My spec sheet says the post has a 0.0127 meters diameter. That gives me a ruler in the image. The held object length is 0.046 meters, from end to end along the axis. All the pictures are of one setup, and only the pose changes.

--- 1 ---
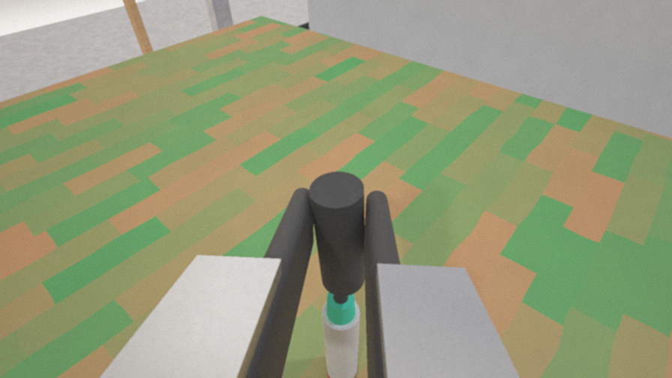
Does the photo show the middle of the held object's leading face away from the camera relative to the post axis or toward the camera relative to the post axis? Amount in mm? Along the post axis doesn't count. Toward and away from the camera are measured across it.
Toward, 1 mm

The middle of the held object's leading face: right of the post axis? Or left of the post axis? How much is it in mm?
Right, 1 mm

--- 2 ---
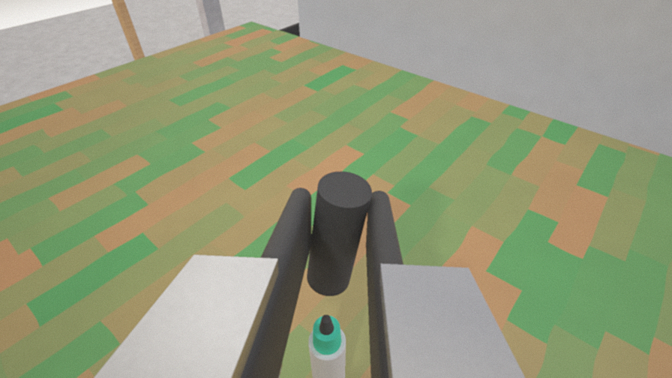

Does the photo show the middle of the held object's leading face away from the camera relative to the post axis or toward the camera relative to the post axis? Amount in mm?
Away, 7 mm

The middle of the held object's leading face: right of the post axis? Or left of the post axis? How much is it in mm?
Right, 1 mm

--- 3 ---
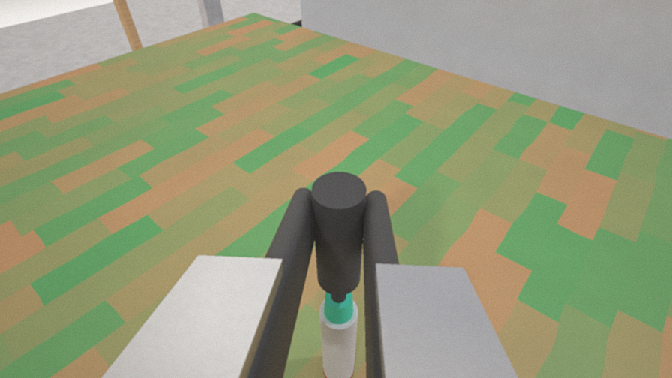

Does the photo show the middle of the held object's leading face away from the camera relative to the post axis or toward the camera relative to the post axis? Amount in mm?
0 mm

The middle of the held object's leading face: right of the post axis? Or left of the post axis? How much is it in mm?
0 mm

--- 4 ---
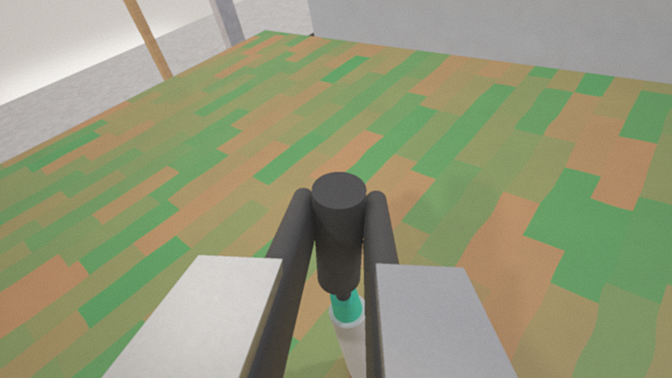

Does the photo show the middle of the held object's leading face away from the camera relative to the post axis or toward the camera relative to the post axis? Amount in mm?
0 mm

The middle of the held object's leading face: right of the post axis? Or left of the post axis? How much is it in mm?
0 mm
